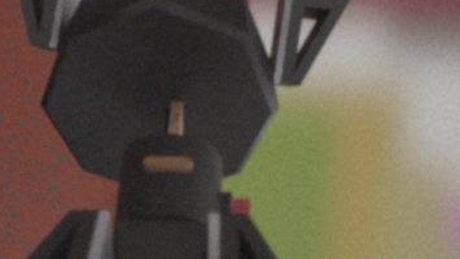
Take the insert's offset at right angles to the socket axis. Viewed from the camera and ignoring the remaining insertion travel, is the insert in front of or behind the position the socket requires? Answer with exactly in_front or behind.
in_front
